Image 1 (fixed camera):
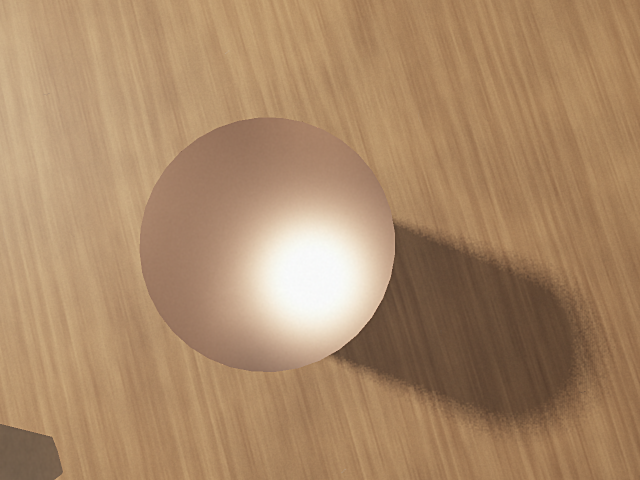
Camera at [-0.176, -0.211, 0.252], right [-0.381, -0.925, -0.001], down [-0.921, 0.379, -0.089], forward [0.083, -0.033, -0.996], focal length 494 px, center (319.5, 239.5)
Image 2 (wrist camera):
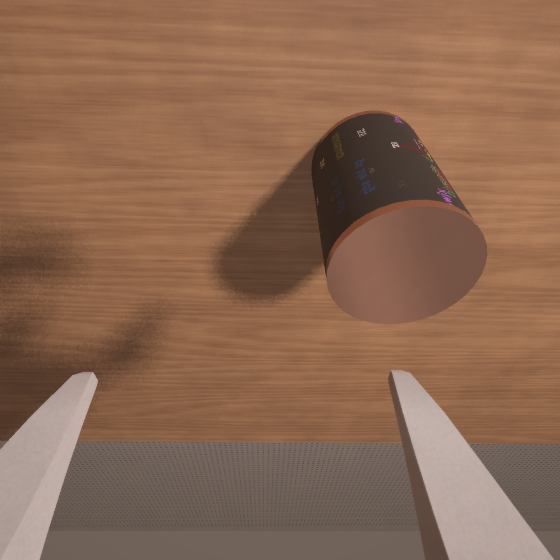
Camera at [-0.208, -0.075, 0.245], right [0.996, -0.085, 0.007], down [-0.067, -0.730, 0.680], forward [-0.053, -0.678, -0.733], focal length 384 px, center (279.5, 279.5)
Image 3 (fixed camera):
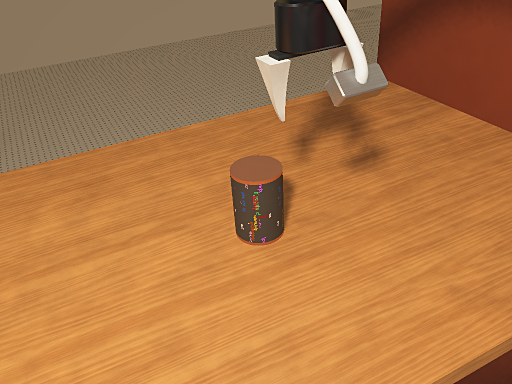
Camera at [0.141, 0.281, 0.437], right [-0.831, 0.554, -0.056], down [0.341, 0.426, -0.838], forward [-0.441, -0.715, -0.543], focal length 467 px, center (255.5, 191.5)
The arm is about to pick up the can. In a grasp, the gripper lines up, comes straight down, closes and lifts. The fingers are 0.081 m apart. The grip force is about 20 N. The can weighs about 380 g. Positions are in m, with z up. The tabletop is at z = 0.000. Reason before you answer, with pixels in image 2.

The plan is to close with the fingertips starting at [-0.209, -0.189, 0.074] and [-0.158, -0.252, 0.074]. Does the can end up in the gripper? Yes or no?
Open fingertips: [295, 217] and [381, 295]
Their height above the table: 0.074 m
Way in: clear.
The fingers overlap it by 0.036 m from their tips.
They meet a corner or a slope.
That's too steep for friction to hold.
Answer: No
